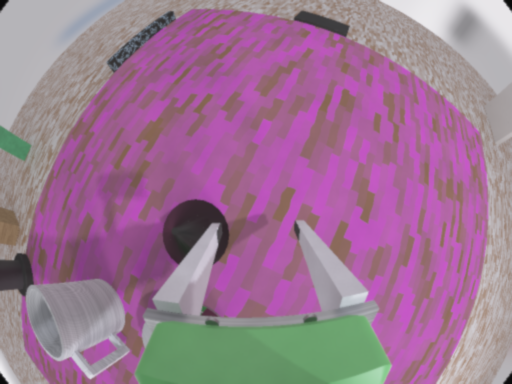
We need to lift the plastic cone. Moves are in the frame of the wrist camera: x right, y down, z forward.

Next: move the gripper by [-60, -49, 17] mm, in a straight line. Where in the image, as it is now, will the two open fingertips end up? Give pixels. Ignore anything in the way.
[164, 171] and [223, 167]

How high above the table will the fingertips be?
35 mm

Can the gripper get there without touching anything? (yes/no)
yes
